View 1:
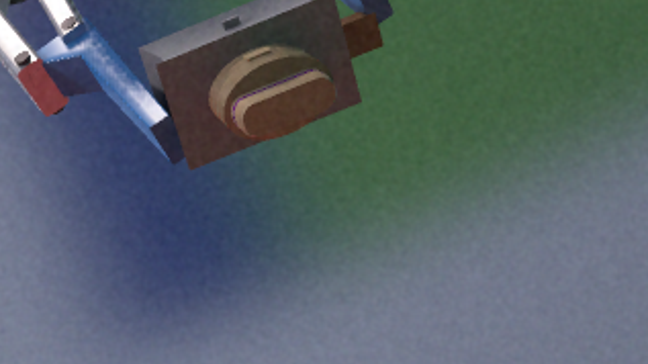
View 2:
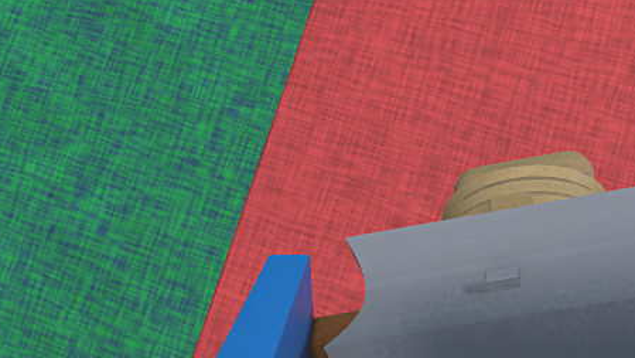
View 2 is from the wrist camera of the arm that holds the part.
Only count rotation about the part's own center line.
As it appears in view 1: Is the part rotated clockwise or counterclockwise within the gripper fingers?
Clockwise
